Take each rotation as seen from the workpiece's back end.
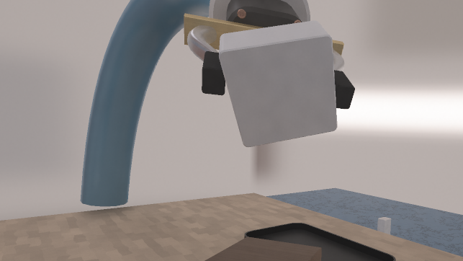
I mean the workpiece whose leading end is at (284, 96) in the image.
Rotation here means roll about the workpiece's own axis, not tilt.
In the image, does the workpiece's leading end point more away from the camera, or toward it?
toward

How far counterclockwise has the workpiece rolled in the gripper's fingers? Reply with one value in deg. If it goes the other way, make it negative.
-18
